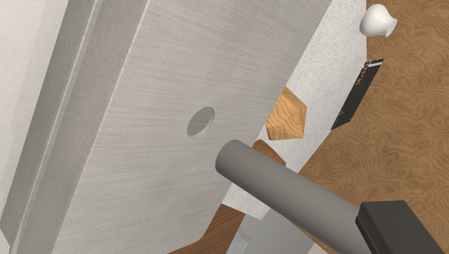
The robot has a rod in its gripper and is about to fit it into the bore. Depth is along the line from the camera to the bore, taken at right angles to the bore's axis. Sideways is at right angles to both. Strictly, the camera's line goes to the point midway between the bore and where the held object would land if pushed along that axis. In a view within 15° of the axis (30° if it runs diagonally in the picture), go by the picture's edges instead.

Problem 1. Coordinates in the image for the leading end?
(229, 156)
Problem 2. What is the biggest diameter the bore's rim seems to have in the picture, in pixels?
37
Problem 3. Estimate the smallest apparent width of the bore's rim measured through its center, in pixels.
20
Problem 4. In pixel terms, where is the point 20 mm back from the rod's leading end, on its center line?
(275, 185)
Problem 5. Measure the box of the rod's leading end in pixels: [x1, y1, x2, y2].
[215, 139, 241, 173]
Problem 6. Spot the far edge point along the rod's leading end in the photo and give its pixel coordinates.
(237, 162)
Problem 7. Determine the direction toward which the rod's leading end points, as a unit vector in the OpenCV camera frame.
[-0.71, -0.39, 0.59]
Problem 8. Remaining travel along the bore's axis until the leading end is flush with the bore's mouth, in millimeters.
17.5 mm
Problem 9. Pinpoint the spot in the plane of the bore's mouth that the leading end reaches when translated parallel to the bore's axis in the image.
(196, 129)
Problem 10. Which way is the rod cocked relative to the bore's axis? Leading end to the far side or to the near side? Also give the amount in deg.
7 degrees to the far side
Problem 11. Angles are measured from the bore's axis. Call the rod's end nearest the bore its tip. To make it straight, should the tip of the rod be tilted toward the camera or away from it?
The tip should be tilted 7° toward the camera.
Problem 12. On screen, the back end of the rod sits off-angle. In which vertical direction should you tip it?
Down
